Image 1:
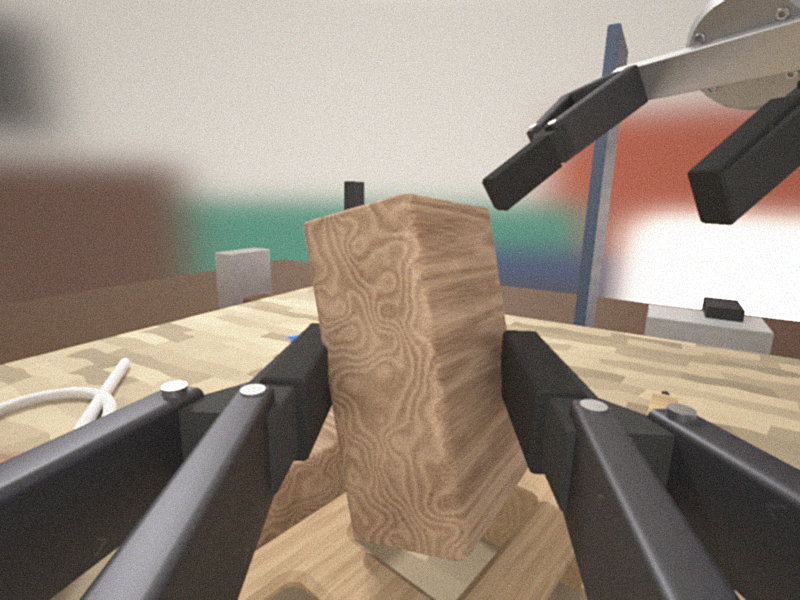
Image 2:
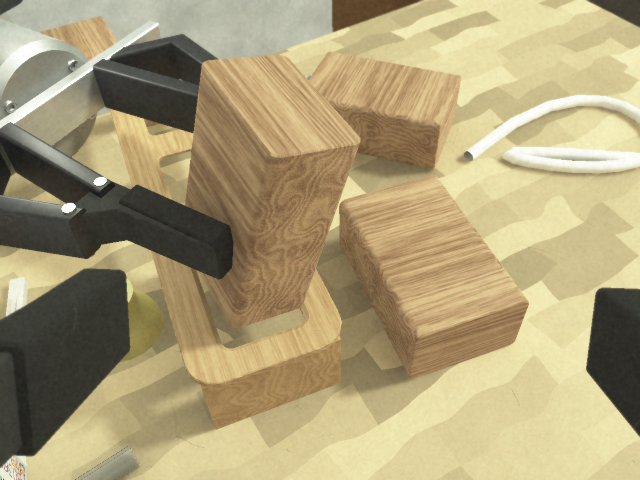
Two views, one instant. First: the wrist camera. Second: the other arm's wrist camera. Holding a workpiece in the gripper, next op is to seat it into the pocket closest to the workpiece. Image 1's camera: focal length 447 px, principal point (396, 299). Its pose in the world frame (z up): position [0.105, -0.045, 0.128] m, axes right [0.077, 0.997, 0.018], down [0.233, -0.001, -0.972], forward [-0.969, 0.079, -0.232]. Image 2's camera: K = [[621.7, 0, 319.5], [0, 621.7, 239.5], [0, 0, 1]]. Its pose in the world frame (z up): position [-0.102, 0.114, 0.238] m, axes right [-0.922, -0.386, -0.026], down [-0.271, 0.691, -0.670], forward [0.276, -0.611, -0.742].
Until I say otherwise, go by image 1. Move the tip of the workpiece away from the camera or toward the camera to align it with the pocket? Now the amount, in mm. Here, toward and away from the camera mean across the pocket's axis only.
away, 3 mm
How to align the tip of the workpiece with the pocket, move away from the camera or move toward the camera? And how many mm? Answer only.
away, 3 mm
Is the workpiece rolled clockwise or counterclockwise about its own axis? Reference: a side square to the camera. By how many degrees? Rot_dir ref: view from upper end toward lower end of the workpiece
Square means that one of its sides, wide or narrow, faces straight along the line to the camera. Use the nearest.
clockwise, 30°
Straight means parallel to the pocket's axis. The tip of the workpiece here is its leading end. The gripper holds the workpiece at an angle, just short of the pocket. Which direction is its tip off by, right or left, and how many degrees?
Right, 12 degrees
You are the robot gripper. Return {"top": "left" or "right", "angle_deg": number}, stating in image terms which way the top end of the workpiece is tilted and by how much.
{"top": "left", "angle_deg": 12}
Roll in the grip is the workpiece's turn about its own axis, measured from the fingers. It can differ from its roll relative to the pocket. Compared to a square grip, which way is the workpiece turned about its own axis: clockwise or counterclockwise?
clockwise
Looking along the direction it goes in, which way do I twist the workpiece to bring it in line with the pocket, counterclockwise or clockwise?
Twist it 9° clockwise.
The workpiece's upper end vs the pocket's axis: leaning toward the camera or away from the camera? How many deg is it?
away, 10°
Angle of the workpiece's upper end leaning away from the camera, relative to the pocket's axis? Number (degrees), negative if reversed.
10
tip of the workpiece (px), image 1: (448, 498)
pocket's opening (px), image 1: (452, 511)
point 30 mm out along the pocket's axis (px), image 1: (457, 419)
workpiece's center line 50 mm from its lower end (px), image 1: (421, 327)
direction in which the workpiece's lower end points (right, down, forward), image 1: [0.15, 0.99, 0.02]
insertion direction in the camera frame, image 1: [-0.02, 0.97, 0.23]
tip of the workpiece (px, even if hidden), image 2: (240, 270)
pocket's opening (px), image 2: (245, 285)
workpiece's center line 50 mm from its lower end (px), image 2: (262, 177)
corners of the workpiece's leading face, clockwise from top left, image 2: (179, 236), (247, 220), (304, 306), (232, 329)
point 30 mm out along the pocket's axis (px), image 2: (236, 236)
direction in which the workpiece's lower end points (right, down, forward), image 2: [-0.24, 0.69, 0.68]
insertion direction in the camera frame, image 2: [0.03, 0.67, 0.74]
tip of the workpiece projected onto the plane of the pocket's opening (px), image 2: (242, 280)
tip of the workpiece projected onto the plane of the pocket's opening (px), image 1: (447, 517)
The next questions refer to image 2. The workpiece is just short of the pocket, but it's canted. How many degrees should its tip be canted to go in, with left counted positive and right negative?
-16°
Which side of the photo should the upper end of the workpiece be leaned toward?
The left.
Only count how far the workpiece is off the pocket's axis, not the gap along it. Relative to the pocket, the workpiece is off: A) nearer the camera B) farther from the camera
B
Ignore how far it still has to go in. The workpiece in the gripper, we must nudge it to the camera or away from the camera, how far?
To the camera, 3 mm.
